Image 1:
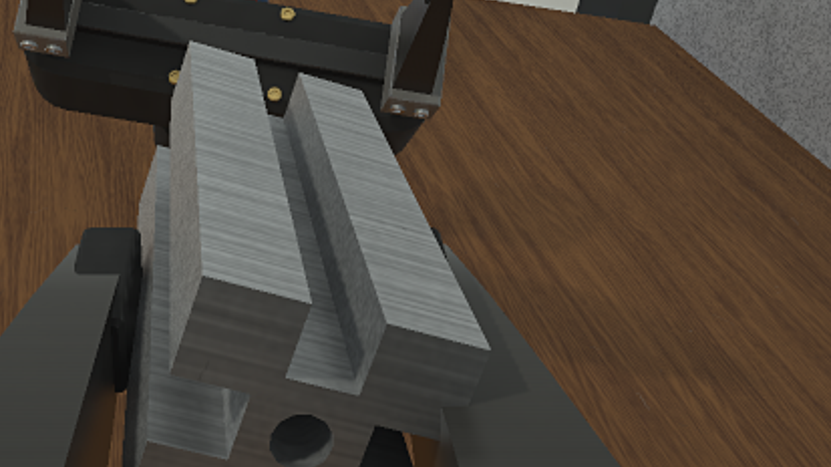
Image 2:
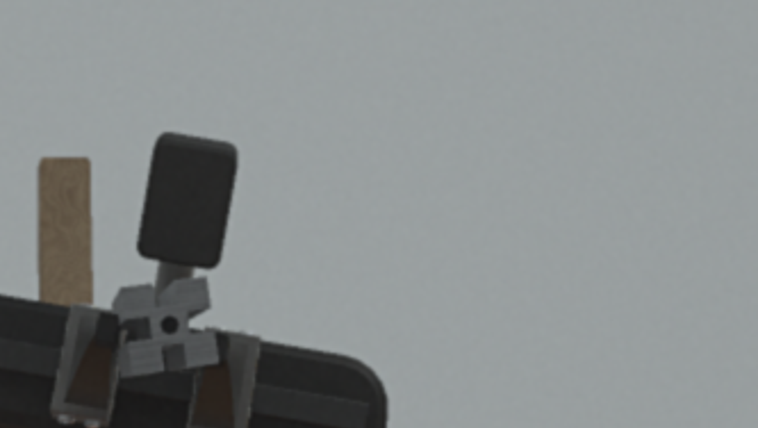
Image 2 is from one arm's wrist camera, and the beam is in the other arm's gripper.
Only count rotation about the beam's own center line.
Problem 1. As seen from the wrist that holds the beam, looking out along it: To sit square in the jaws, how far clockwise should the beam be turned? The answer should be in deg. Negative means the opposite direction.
-18
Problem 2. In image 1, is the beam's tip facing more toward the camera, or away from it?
away
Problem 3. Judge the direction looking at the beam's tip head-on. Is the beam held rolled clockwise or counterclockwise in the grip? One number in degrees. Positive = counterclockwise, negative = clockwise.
18
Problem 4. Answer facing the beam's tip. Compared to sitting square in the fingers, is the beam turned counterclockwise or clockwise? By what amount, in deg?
counterclockwise, 18°
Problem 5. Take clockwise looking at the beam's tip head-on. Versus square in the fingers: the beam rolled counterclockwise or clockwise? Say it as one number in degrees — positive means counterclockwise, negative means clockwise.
18
